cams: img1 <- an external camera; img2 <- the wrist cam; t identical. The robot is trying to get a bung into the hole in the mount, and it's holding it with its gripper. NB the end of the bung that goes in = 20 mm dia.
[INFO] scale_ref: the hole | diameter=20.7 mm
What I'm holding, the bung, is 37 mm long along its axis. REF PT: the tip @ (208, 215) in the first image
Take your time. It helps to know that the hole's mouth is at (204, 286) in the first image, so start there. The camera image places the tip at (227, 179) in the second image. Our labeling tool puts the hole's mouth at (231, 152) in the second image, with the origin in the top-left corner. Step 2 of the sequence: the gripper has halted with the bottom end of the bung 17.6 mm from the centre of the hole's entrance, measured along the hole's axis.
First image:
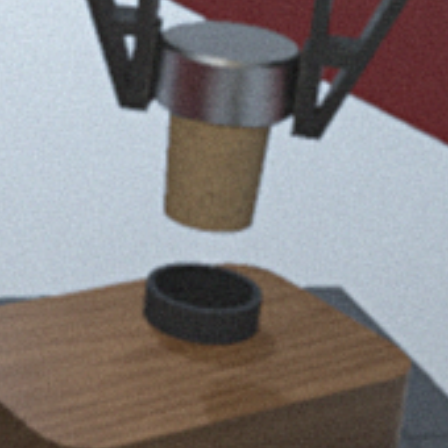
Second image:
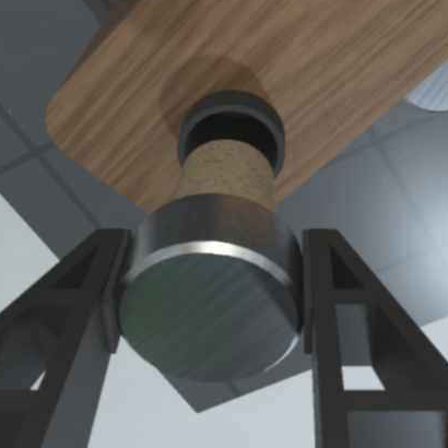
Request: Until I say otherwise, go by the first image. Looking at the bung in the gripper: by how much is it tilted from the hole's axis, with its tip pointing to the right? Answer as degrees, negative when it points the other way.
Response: -1
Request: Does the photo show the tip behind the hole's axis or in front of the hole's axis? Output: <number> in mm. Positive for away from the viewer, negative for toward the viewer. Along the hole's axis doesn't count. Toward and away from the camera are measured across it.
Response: -4.4
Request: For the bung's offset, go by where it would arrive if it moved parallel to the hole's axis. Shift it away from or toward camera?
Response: Away
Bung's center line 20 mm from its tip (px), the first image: (219, 122)
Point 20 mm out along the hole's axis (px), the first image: (214, 196)
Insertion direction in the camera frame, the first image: [-0.05, 0.96, 0.28]
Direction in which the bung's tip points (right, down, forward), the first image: [-0.07, 0.96, 0.26]
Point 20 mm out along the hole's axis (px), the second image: (225, 205)
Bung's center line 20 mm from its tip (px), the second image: (218, 246)
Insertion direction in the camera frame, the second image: [-0.01, -0.47, 0.88]
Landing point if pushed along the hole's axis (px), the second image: (232, 135)
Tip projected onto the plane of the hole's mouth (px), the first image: (198, 295)
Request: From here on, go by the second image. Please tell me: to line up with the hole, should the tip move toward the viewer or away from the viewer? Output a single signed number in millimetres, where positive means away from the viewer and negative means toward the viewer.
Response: 4.5
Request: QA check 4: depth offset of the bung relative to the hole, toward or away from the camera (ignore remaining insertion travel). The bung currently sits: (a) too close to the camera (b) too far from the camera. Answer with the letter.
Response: a
